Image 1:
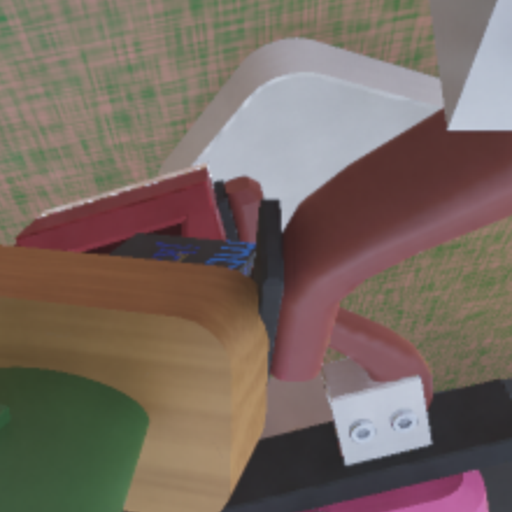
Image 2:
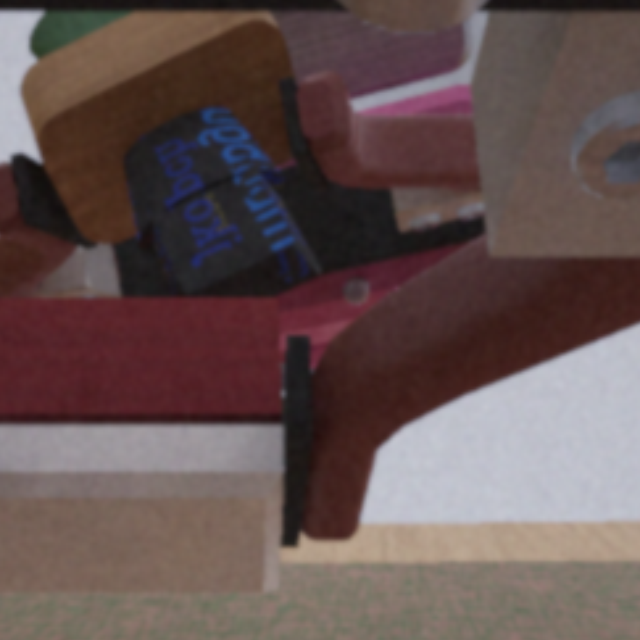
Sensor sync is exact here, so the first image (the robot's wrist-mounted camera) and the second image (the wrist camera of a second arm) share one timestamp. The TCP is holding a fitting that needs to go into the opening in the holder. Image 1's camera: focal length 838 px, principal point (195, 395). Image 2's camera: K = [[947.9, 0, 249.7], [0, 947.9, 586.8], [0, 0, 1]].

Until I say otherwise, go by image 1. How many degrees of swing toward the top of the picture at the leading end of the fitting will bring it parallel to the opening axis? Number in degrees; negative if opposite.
-5
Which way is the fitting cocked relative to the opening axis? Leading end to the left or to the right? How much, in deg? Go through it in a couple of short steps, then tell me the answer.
Leading end at (199, 258)
50 mm back along its center line: (21, 436)
If it were straight, that would be at (186, 402)
The difference has a component of 170.7 px to the left
At about 12.06 px/mm, that's 170.7 / 12.06 = 14.2 mm
Its tail end leans asin(14.2 / 50) = 16° that way, so its leading end points to the right
=> right, 16 degrees
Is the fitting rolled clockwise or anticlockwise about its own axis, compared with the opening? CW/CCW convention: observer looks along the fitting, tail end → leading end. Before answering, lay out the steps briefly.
Across its leading end, its midline runs from (143, 253) to (256, 264)
Matched to the opening, that would run from (146, 269) to (254, 246)
So it's rolled about 17° clockwise
=> clockwise
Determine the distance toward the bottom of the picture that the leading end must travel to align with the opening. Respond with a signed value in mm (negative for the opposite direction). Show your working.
Leading end at (199, 258), opening at (127, 265)
Gap along the axis ≈ 13.0 mm
Pushed straight in, it lands at (200, 238)
Its miss has a component of 27.6 px toward the top of the picture
Scale that way ≈ 6.56 px/mm
Offset = 27.6 / 6.56 = 4.2 mm
=> 4.2
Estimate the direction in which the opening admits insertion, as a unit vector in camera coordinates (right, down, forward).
[0.02, -0.38, 0.92]
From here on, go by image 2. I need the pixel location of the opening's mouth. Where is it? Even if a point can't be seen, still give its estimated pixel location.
(132, 363)
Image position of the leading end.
(247, 288)
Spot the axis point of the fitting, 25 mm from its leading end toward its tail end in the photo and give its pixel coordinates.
(189, 166)
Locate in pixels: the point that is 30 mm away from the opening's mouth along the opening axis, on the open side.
(149, 192)
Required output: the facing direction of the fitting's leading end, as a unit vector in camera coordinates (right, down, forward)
[0.30, 0.79, -0.54]
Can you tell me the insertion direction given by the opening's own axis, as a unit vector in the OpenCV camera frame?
[0.00, 0.83, -0.56]
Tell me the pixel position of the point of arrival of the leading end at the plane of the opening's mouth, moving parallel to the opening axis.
(247, 369)
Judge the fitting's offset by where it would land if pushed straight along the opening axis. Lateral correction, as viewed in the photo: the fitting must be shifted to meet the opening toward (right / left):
Left
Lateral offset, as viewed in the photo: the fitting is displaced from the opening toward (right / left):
Right
